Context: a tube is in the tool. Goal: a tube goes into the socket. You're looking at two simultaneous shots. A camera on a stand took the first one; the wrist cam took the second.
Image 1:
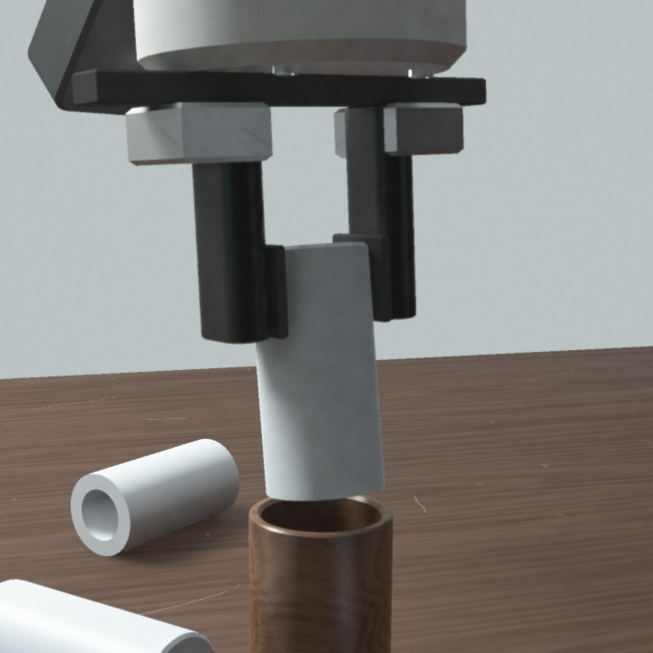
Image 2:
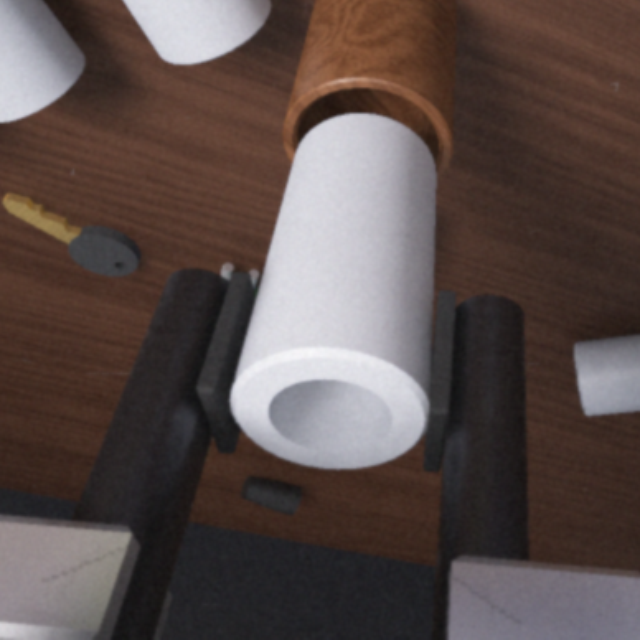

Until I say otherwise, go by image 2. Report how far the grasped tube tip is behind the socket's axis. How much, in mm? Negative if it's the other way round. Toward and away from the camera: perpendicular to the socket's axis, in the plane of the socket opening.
1.5

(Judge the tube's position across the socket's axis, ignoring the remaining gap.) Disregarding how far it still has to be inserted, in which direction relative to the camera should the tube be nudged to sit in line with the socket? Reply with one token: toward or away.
toward

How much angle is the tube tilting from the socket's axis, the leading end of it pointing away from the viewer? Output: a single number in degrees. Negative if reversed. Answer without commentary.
8

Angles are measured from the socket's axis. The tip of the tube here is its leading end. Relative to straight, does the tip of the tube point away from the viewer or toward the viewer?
away

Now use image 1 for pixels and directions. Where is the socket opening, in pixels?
(321, 511)

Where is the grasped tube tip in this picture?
(325, 488)

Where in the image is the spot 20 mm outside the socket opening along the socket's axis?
(321, 419)

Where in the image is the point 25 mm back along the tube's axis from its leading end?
(317, 370)

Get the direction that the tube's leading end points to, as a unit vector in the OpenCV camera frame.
[0.07, 1.00, 0.03]

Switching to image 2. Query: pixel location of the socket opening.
(368, 147)

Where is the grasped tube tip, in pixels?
(365, 174)

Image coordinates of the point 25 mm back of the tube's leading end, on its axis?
(351, 272)

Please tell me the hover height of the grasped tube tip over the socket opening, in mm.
5.3

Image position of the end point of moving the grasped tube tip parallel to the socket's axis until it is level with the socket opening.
(368, 153)

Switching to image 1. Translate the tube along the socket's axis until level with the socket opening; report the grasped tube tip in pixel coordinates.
(325, 512)
